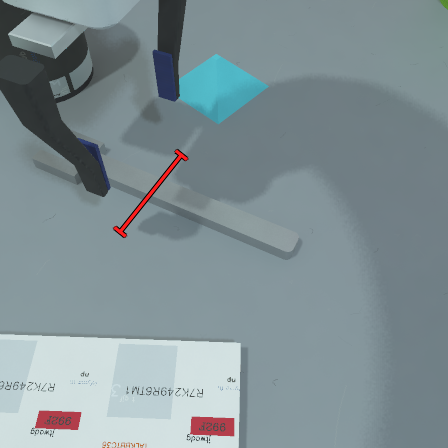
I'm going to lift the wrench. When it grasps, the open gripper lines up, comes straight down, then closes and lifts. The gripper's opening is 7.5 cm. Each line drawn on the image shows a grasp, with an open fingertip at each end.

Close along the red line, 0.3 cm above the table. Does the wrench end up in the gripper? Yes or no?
Yes
